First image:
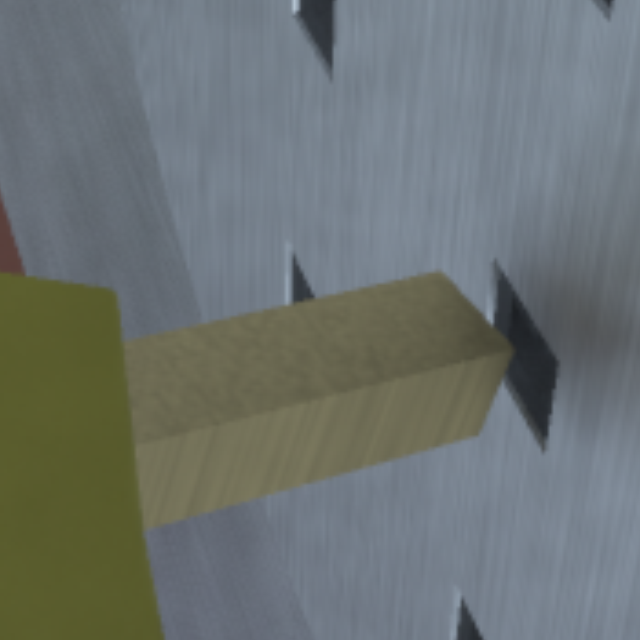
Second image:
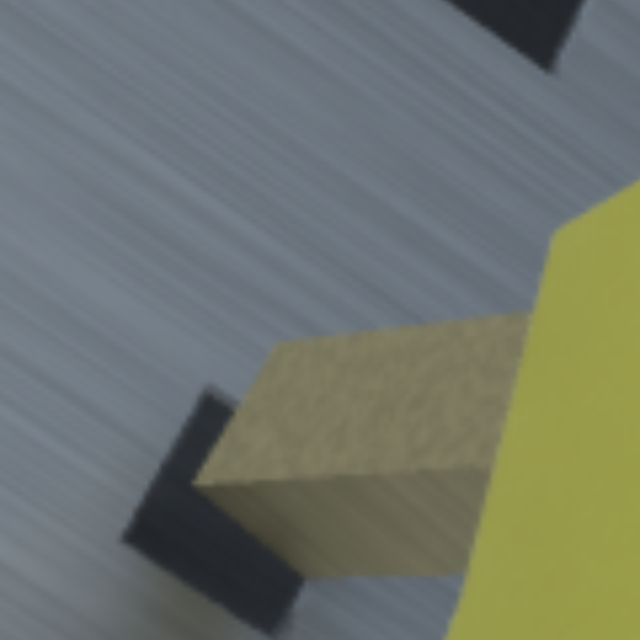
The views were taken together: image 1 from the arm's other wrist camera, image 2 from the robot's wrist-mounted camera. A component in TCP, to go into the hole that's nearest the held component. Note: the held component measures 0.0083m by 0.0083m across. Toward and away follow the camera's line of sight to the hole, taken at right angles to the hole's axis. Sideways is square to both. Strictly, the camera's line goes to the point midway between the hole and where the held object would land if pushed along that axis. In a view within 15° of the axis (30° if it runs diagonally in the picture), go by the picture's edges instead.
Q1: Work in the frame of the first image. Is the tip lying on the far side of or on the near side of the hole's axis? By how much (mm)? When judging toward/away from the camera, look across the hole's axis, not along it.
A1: 1 mm to the far side
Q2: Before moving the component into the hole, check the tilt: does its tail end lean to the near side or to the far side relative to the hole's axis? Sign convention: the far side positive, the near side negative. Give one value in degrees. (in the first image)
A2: -20.9
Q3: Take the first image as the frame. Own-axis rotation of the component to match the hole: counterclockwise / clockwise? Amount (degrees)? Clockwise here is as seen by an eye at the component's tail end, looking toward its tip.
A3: 2.2 degrees clockwise
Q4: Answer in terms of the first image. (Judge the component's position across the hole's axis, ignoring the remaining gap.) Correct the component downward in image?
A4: Yes
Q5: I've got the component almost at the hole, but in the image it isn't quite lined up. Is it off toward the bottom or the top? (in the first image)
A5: top
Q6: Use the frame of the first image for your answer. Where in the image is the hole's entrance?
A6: (519, 354)
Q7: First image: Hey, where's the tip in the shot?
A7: (460, 352)
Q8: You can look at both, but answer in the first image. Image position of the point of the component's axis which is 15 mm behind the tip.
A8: (291, 394)
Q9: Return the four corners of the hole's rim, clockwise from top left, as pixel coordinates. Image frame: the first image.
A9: (495, 263), (555, 362), (543, 447), (485, 347)
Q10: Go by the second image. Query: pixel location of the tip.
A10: (290, 459)
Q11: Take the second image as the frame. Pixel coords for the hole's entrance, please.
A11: (244, 511)
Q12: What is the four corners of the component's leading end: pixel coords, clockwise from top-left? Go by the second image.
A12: (276, 341), (383, 434), (305, 578), (192, 485)
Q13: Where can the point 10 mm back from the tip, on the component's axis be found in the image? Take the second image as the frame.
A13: (407, 450)
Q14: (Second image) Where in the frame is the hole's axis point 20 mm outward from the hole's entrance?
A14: (432, 348)
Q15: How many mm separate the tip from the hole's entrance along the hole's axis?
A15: 4 mm
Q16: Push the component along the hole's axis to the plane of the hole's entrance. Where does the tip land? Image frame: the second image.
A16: (257, 488)
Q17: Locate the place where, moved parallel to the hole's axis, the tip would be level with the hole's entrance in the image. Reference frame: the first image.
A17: (510, 339)
